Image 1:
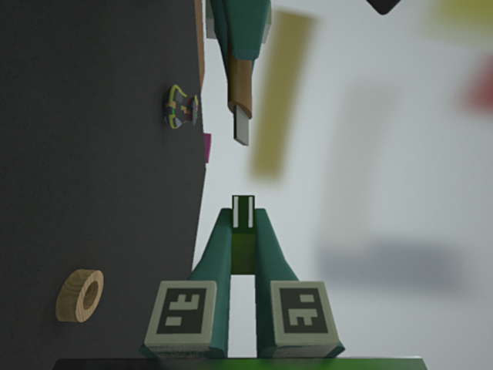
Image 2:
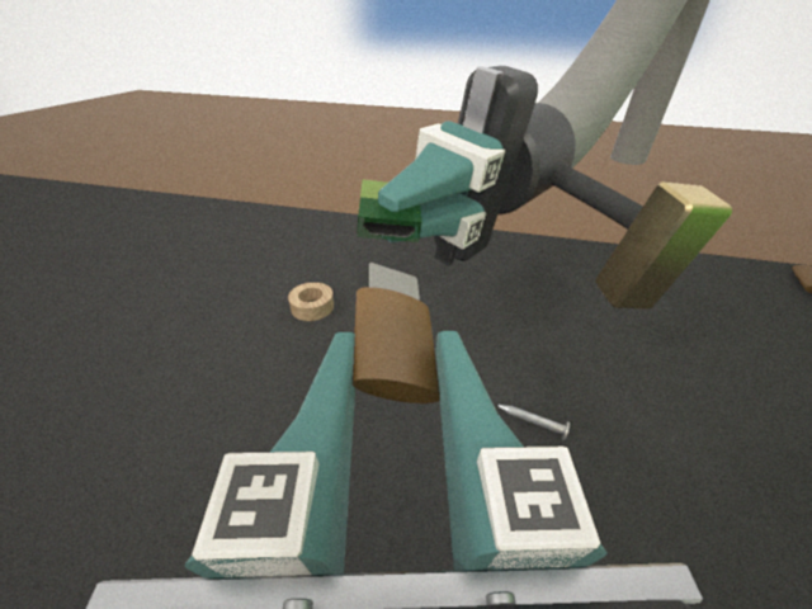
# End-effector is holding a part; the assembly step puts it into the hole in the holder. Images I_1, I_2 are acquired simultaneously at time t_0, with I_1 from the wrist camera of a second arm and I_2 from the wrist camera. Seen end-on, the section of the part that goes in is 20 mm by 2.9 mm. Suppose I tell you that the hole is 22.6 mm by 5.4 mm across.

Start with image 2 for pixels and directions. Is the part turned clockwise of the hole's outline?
Yes.
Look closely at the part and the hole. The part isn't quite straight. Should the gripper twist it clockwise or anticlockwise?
anticlockwise
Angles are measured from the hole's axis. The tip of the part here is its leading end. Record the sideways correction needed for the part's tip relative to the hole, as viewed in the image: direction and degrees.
Right, 2°
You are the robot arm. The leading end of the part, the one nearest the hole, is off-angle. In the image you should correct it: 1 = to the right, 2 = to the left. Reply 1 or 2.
1
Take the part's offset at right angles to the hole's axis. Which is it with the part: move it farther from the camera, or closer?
Move it closer to the camera, 1.7 mm.
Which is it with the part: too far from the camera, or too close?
Too far from the camera, 1.7 mm.
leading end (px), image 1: [240, 142]
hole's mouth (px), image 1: [243, 196]
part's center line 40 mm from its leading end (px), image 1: [240, 67]
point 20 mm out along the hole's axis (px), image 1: [243, 157]
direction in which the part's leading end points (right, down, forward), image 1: [0.01, 1.00, -0.05]
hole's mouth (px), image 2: [389, 229]
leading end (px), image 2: [392, 272]
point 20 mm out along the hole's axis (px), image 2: [388, 257]
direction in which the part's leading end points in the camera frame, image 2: [-0.06, -0.70, 0.71]
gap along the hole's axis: 27.8 mm
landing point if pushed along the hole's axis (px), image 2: [392, 233]
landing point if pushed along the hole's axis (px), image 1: [240, 195]
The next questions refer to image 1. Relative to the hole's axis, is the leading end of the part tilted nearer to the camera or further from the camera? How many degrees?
further, 2°
